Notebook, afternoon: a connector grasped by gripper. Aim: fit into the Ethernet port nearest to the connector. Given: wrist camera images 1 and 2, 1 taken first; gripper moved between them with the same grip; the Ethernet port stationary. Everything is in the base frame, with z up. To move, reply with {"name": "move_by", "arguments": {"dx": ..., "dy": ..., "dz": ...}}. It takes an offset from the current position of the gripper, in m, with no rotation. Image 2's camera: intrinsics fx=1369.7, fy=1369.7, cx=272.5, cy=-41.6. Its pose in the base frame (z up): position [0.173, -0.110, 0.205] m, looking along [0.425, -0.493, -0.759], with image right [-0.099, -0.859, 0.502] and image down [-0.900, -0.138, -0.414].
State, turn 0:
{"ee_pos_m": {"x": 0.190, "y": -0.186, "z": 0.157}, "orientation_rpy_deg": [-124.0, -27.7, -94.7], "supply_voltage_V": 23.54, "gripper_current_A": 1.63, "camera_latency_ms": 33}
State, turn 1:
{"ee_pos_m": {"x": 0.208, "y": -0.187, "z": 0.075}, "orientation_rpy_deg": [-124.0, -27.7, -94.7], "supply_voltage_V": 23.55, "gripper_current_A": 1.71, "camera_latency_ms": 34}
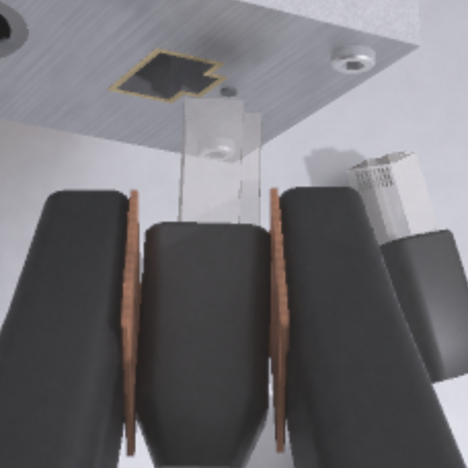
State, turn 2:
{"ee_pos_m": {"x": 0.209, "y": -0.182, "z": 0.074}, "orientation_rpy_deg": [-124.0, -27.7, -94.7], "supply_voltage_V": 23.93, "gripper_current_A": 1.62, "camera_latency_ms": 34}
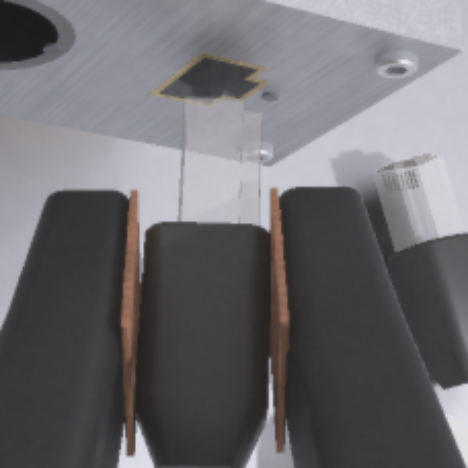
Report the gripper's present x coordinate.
0.209
